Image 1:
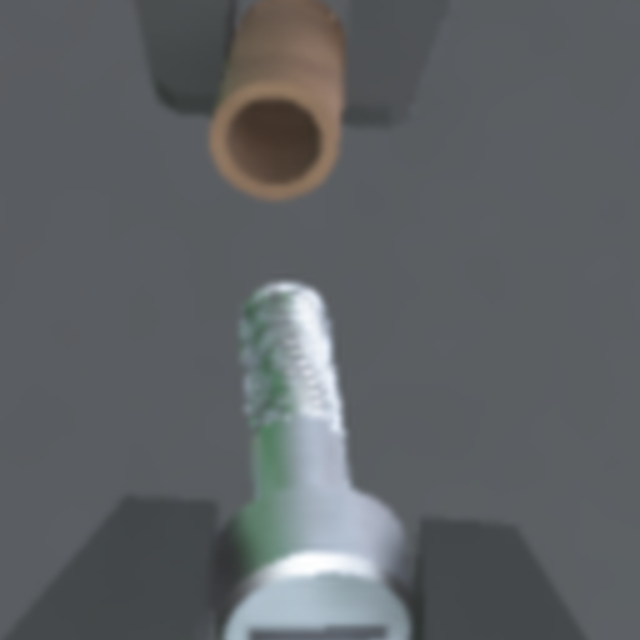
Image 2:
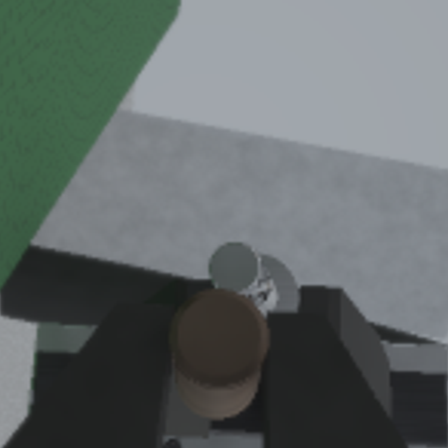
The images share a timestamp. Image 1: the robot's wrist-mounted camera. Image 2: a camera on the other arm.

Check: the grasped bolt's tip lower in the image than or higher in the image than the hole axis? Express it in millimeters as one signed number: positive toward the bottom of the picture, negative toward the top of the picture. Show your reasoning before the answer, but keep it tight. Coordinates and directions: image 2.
Leading end at (234, 267), hole at (216, 376)
Gap along the axis ≈ 2.6 mm
Pushed straight in, it lands at (235, 262)
Its miss has a component of 113.9 px toward the top of the picture
Scale that way ≈ 6.98 px/mm
Offset = 113.9 / 6.98 = 16.3 mm
So: -16.3

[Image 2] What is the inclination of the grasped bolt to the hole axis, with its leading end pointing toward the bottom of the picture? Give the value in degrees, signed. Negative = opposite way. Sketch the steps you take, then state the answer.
Leading end at (234, 267)
30 mm back along its center line: (254, 295)
If it were straight, that would be at (230, 316)
The difference has a component of 20.4 px toward the top of the picture
At about 5.64 px/mm, that's 20.4 / 5.64 = 3.6 mm
Its back end leans asin(3.6 / 30) = 7° that way, so its leading end points toward the bottom of the picture
So: +7

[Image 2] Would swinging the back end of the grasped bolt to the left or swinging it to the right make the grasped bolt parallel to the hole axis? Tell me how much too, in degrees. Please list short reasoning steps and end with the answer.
Leading end at (234, 267)
30 mm back along its center line: (254, 295)
If it were straight, that would be at (230, 316)
The difference has a component of 24.8 px to the right
At about 5.77 px/mm, that's 24.8 / 5.77 = 4.3 mm
Its back end leans asin(4.3 / 30) = 8° that way, so its leading end points to the left
So: Left, 8 degrees
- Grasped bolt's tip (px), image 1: (282, 316)
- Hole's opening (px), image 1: (274, 141)
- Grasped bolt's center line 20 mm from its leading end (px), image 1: (298, 462)
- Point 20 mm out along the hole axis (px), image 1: (256, 243)
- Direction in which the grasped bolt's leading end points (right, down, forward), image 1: [-0.09, -0.57, 0.82]
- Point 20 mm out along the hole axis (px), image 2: (215, 400)
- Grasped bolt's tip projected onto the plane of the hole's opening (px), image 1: (284, 302)

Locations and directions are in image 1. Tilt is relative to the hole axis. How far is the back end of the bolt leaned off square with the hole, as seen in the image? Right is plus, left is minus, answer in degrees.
8°
